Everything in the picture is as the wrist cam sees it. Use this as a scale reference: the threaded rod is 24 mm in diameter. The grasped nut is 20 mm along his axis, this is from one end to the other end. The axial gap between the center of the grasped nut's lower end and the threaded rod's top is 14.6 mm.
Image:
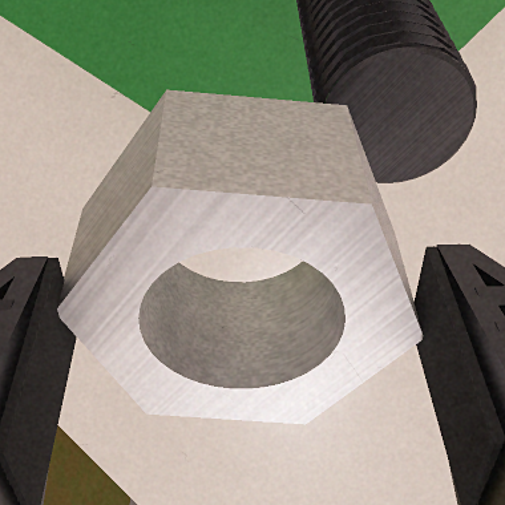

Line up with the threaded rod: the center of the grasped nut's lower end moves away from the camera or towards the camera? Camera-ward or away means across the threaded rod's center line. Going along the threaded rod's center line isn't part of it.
towards
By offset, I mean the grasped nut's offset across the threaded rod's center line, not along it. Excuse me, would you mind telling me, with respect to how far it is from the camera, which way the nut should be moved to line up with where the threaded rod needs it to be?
Nearer the camera
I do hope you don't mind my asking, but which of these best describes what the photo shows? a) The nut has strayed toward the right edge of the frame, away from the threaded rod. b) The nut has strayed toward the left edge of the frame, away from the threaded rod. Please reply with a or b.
b
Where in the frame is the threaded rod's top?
(398, 122)
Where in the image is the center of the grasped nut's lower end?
(240, 219)
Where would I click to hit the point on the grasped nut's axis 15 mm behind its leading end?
(241, 293)
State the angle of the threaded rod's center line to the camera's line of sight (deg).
33
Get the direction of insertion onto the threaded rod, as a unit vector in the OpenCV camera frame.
[0.02, -0.67, 0.74]
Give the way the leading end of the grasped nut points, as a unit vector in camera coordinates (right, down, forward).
[0.02, -0.68, 0.74]
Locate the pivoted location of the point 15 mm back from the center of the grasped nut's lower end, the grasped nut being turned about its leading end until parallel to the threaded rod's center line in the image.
(240, 293)
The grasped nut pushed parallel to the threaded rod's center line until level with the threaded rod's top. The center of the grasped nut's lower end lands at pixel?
(240, 162)
